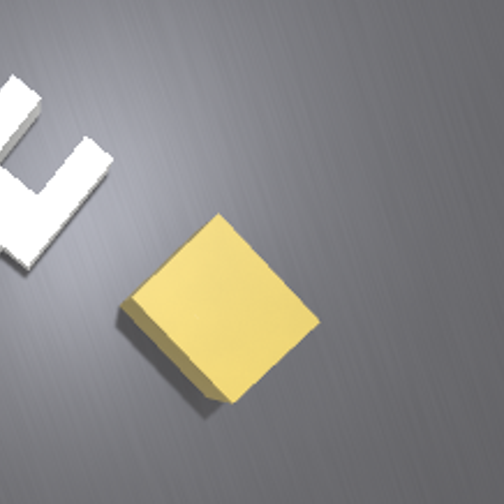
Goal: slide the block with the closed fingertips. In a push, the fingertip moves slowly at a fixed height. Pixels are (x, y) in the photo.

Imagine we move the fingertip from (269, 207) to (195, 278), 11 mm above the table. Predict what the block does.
It slides, and turns counterclockwise by about 35° (seen from above).
